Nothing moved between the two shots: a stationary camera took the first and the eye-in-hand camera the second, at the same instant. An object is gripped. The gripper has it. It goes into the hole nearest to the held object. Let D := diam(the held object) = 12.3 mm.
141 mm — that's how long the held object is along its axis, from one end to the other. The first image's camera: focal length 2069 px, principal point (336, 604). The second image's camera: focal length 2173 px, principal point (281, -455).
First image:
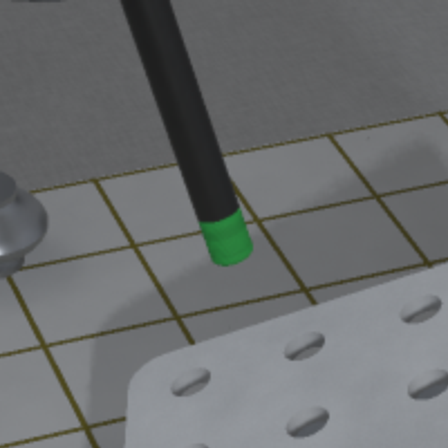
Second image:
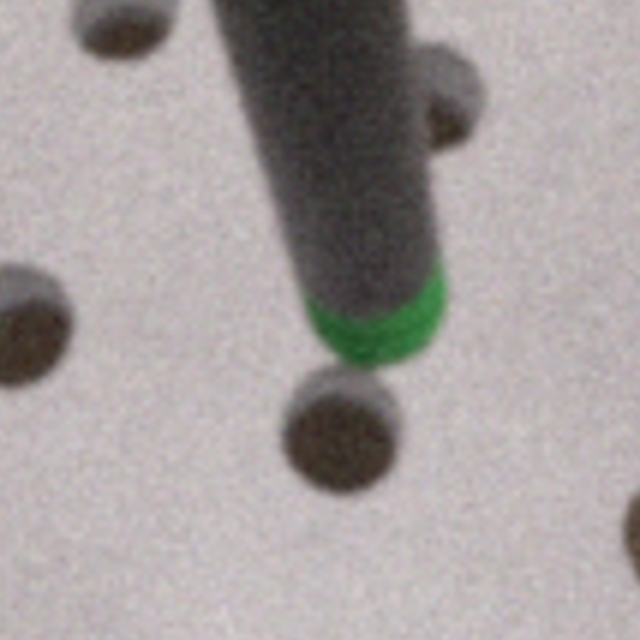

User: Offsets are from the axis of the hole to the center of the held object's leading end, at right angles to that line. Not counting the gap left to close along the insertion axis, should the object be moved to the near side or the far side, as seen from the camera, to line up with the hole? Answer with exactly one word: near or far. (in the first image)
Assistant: far

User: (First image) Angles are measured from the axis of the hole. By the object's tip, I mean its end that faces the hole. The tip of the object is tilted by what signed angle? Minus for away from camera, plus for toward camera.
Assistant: +6°

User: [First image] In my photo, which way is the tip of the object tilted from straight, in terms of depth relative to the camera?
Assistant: Toward the camera

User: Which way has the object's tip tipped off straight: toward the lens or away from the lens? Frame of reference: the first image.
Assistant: Toward the lens, by 6°.

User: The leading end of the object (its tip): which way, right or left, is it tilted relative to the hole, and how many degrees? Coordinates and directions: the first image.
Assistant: Left, 6°

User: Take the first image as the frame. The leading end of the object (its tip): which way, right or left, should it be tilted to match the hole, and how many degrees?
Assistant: Right, 6°

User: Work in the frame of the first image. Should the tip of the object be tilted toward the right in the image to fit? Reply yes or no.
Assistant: yes

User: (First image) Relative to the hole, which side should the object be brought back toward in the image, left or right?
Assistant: Left

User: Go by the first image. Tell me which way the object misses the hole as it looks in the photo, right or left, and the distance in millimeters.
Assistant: Right, 1 millimeter
